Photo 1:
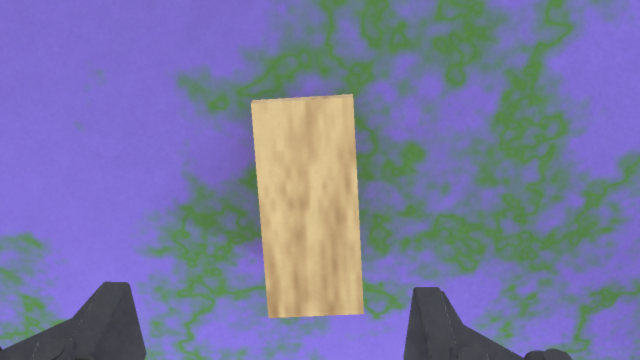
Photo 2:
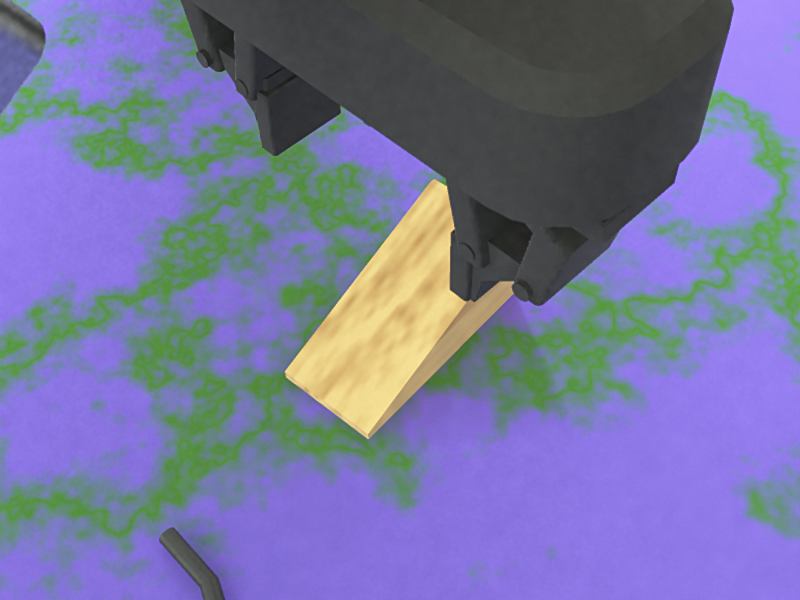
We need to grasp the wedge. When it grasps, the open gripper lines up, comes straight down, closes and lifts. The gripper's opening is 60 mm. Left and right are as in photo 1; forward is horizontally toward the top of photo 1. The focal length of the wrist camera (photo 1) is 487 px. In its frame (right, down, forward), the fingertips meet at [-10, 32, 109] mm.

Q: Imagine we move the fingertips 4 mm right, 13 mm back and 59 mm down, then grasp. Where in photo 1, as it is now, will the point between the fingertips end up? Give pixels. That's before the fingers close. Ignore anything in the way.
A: [302, 217]

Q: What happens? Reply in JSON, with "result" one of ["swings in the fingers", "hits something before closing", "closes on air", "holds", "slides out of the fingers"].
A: {"result": "holds"}

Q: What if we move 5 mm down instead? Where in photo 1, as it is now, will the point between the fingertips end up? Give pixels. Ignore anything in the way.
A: [275, 305]

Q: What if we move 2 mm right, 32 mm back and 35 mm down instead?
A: [296, 310]
